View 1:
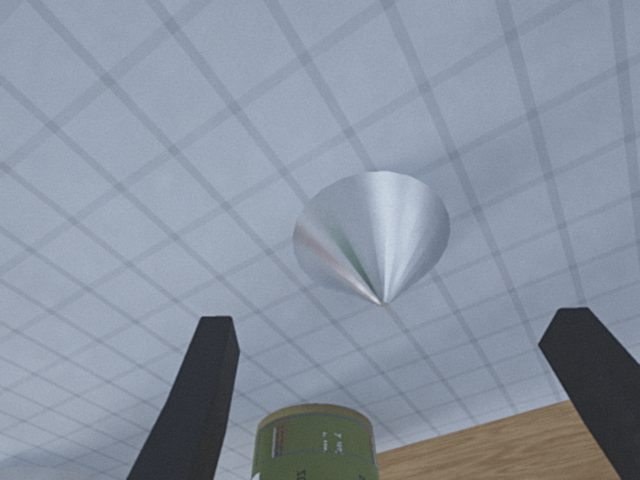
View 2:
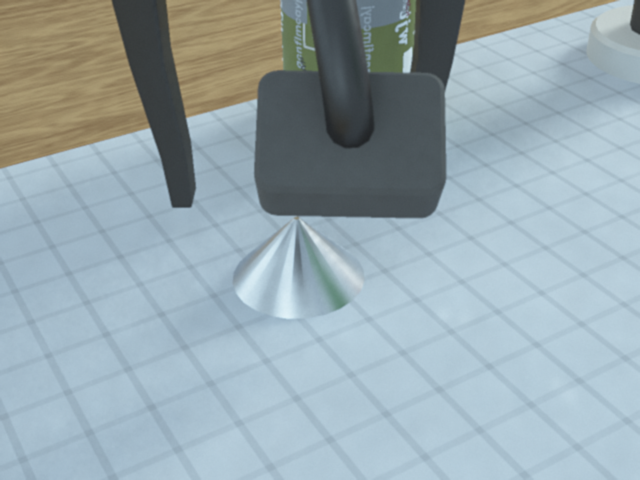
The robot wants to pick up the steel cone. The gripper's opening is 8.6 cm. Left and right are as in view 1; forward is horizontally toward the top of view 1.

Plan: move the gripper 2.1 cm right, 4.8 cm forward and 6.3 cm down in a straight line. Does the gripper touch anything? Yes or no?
Yes
